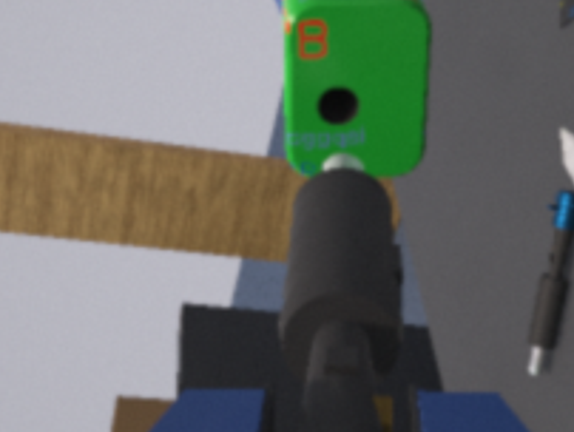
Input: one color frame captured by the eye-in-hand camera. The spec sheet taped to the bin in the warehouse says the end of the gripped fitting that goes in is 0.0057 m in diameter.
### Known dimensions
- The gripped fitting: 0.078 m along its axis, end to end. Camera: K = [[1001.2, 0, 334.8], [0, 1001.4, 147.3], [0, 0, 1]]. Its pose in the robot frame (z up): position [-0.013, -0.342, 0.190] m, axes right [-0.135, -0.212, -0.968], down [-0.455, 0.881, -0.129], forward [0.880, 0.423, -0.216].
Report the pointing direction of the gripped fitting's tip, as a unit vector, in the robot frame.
[0.98, 0.07, -0.16]

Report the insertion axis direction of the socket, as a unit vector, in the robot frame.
[1.00, 0.00, -0.08]

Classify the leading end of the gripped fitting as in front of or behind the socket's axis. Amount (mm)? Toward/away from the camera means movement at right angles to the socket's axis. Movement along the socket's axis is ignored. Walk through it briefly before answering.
Tip at [342, 172], socket at [338, 106]
Gap along the axis ≈ 14.6 mm
Pushed straight in, it lands at [336, 126]
Its miss has a component of 19.8 px away from the viewer
Scale that way ≈ 6.23 px/mm
Offset = 19.8 / 6.23 = 3.2 mm
So: behind, 3.2 mm

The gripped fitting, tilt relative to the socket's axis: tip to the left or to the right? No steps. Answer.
right

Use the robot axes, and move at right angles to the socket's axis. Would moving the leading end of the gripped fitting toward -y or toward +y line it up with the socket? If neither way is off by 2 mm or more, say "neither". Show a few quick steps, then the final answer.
Move to the right ≈ 0.7 mm, along [-0.07, -0.34, -0.94]
Move away from the viewer ≈ -3.2 mm, along [-0.03, 0.94, -0.34]
y: 0.7 × -0.34 + -3.2 × 0.94 = -3.2 mm
So: -y

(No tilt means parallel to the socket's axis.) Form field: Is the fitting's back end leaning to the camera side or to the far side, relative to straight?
The back end leans 6° to the camera side.

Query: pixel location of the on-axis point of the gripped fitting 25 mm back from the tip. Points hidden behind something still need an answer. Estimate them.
[341, 261]

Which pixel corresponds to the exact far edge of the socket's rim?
[340, 124]

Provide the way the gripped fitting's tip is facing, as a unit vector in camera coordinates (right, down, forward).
[0.01, -0.37, 0.93]

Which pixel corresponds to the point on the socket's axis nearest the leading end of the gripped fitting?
[345, 151]
